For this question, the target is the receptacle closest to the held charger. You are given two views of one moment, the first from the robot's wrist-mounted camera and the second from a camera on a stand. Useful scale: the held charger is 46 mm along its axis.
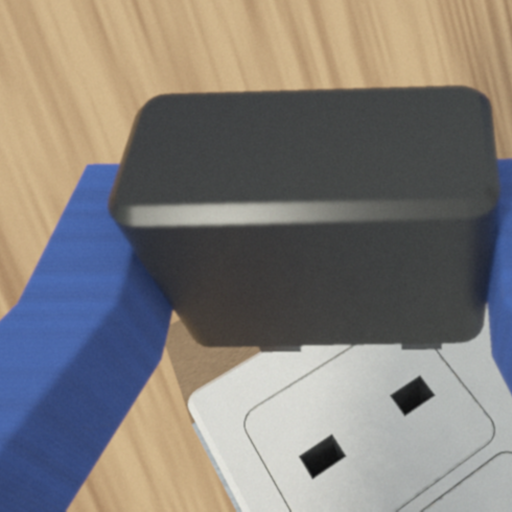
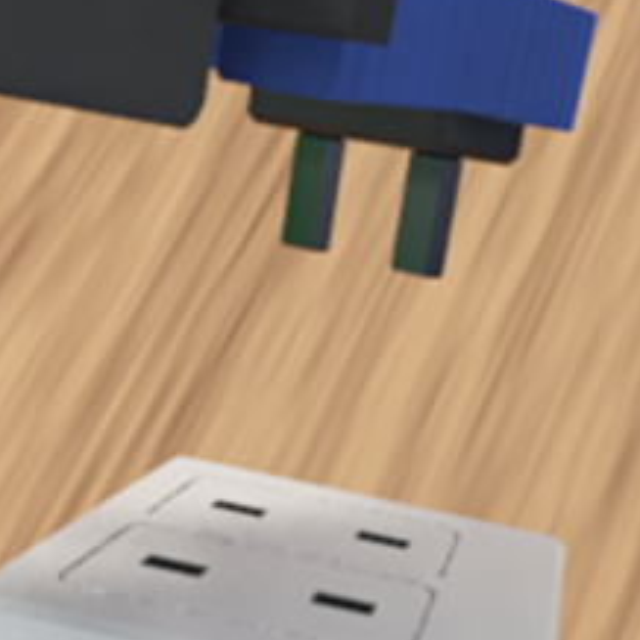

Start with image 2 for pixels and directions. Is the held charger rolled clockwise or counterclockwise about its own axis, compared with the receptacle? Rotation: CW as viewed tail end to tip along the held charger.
clockwise
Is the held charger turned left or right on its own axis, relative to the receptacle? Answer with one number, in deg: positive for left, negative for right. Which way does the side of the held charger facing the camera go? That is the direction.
35
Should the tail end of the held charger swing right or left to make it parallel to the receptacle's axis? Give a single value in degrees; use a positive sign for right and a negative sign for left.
1
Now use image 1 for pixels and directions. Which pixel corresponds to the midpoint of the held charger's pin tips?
[352, 340]
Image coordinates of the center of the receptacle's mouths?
[368, 425]
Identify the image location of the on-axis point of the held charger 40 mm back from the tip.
[314, 179]
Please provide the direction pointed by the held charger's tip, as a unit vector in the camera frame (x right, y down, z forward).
[0.04, 0.58, 0.82]
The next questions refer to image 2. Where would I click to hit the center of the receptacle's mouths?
[310, 524]
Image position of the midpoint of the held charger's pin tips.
[358, 261]
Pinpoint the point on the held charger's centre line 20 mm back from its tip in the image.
[382, 115]
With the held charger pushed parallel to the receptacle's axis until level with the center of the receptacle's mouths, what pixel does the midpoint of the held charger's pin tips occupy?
[310, 523]
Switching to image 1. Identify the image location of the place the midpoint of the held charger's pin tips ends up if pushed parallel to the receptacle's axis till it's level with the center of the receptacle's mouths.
[368, 424]
